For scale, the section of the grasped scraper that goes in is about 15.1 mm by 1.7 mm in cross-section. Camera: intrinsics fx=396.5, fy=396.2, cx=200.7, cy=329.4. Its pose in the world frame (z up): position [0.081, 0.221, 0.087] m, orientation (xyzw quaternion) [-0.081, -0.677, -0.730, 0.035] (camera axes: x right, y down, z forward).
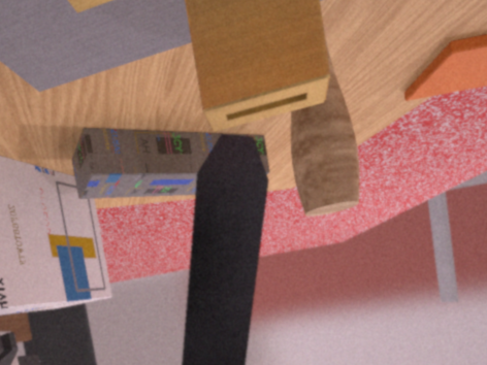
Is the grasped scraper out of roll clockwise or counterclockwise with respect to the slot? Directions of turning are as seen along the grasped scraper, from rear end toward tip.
clockwise

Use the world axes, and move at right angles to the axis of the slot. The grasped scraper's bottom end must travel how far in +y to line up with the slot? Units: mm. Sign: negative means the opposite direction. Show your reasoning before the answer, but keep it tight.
Move right ≈ 6.5 mm, along [-0.99, -0.13, 0.00]
Move away from the camera ≈ 0.6 mm, along [-0.13, 0.99, 0.00]
y: 6.5 × -0.13 + 0.6 × 0.99 = -0.3 mm
Answer: -0.3

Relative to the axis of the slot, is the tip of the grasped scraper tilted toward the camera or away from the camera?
toward

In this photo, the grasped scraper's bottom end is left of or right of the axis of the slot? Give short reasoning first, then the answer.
Tip at (237, 135), slot at (265, 107)
Gap along the axis ≈ 4.3 mm
Pushed straight in, it lands at (233, 114)
Its miss has a component of 33.1 px left
Scale that way ≈ 5.07 px/mm
Offset = 33.1 / 5.07 = 6.5 mm
Answer: left

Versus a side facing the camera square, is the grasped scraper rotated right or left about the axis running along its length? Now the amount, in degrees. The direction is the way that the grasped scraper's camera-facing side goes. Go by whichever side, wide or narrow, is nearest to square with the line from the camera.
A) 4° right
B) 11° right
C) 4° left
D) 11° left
A

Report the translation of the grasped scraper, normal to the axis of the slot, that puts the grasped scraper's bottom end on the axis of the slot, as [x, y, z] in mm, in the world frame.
[-6.6, -0.2, 0.0]

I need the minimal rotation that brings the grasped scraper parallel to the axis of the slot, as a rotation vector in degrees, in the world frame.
[11, -15, 0]

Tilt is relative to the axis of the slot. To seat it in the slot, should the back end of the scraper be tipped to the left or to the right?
right
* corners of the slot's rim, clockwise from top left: (225, 114), (307, 92), (306, 99), (227, 120)
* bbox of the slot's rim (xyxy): [225, 92, 307, 120]
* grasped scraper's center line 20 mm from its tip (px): (226, 235)
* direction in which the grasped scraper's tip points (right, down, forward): [0.09, -0.96, -0.28]
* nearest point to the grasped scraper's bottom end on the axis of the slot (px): (269, 128)
